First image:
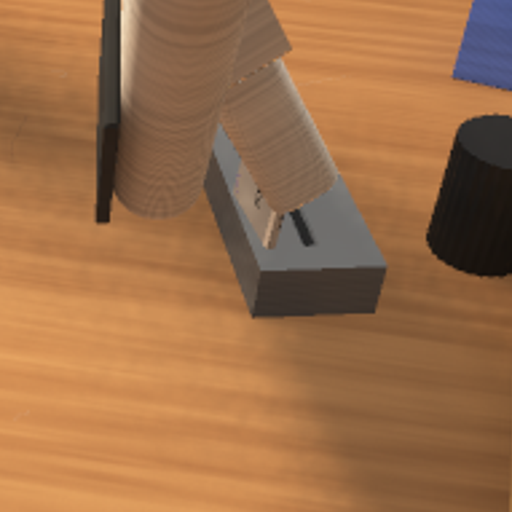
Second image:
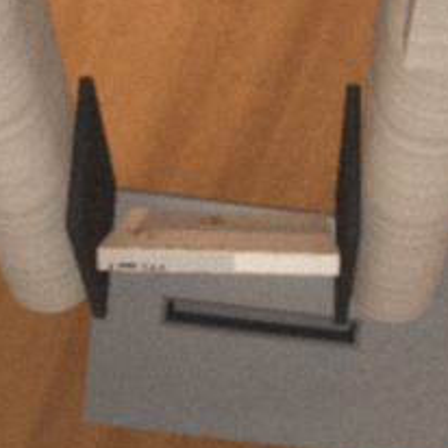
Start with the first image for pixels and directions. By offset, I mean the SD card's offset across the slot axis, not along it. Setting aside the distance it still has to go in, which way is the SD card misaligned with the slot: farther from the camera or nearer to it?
Nearer

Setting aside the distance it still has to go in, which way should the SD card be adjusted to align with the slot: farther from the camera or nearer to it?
Farther

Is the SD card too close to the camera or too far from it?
Too close

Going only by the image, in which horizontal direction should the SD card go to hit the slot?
Rightward

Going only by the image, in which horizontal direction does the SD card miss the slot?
Leftward

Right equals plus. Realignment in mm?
10 mm

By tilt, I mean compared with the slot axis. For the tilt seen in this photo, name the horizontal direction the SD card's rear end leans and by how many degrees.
Right, 4°

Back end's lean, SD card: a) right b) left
a

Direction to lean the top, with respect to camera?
Toward the camera.

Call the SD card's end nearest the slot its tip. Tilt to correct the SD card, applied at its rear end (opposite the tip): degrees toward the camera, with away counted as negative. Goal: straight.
3°

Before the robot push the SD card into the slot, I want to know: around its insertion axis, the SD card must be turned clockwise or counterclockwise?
Clockwise

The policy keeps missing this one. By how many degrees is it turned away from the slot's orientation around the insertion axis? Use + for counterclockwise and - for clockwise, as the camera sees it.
5°

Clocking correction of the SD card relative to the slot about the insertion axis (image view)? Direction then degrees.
CW 5 deg
